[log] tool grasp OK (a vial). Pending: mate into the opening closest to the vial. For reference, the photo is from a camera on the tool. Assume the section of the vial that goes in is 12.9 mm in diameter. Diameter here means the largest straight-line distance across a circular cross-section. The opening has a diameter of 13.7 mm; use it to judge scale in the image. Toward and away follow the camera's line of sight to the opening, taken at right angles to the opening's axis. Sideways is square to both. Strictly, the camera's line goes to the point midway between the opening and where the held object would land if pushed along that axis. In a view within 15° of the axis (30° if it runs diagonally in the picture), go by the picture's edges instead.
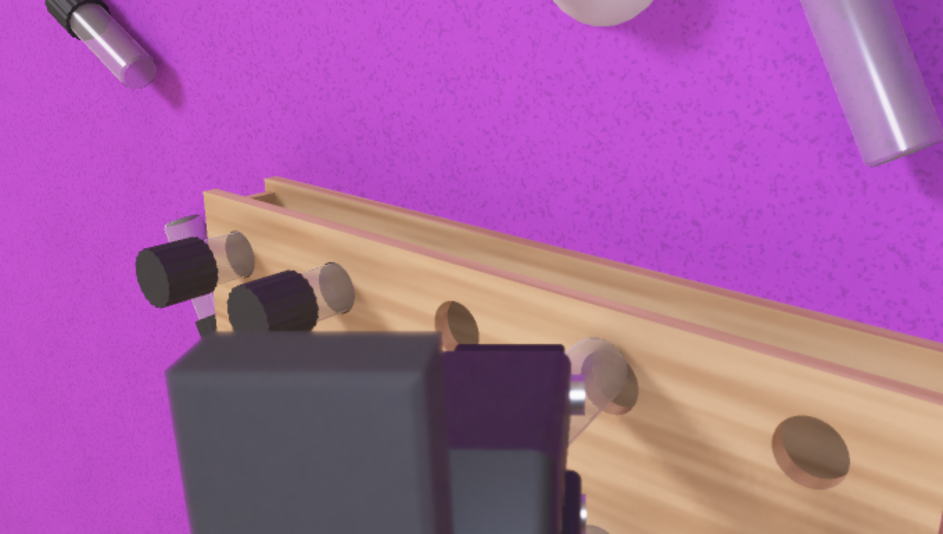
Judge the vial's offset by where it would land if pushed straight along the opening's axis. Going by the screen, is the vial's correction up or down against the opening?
The correction is down on the screen.
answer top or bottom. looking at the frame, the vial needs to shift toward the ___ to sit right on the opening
bottom
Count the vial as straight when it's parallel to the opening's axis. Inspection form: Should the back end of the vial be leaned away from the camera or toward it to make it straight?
The back end should be leaned 8° away from the camera.
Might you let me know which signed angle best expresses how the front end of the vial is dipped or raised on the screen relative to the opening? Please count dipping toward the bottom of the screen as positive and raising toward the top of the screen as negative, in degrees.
-7°
